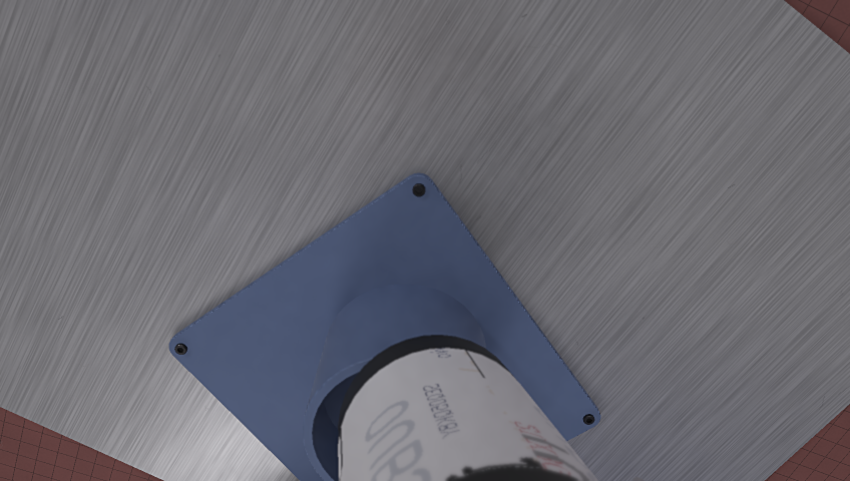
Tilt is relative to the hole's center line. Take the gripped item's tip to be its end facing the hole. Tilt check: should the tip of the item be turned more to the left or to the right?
right

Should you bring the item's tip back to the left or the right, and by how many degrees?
The right, 8.1°

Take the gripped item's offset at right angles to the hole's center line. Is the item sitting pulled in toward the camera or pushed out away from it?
Pulled in toward the camera, 15.6 mm.

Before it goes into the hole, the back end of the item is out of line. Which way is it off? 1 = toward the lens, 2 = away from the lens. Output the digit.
1

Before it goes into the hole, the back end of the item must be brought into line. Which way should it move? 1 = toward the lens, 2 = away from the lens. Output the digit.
2

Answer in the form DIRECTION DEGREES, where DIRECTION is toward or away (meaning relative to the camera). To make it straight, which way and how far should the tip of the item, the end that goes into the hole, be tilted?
toward 15.3

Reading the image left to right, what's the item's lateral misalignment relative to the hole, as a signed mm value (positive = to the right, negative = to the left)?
+10.0 mm

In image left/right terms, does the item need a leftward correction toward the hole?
Yes
